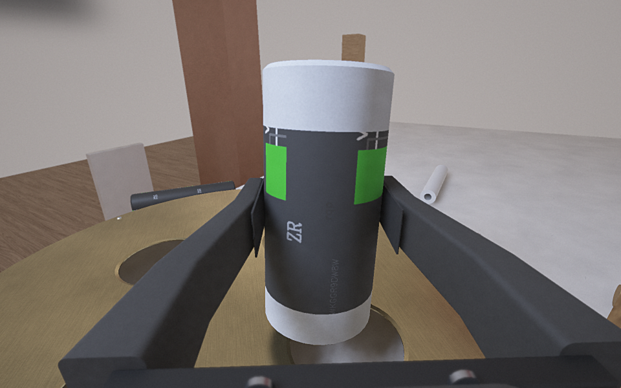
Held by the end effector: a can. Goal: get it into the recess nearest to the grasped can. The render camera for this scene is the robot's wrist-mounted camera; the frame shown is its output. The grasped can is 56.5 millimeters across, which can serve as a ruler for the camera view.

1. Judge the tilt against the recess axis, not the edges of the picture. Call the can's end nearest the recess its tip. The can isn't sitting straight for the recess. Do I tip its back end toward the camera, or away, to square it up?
Toward

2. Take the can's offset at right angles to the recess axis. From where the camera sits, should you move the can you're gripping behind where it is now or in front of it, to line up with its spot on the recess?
In front

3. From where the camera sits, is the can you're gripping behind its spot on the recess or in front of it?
Behind

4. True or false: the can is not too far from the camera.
False

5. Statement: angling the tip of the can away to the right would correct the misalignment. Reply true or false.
true

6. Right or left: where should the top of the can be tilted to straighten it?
left

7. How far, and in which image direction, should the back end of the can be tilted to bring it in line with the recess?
2° to the left

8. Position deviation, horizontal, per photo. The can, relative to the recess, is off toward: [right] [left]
Left

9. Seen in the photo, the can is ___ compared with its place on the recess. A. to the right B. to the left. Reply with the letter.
B

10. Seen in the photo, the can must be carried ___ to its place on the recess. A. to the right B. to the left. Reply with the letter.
A
